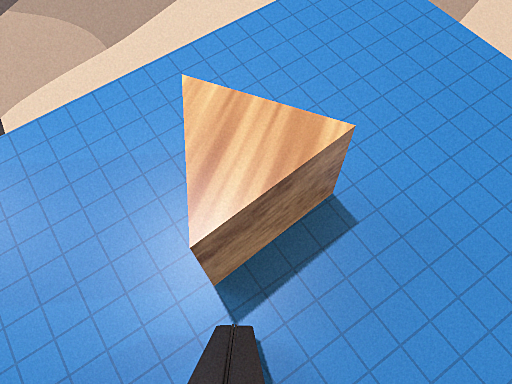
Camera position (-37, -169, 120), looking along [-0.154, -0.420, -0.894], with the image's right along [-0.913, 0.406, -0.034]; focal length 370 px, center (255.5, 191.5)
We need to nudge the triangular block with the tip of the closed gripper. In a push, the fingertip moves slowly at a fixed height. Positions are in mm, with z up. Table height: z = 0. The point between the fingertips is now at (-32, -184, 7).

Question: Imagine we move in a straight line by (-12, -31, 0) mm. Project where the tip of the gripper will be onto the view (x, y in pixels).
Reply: (233, 221)

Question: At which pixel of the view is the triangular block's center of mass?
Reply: (247, 178)

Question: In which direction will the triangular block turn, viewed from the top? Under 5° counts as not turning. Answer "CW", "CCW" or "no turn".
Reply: CW
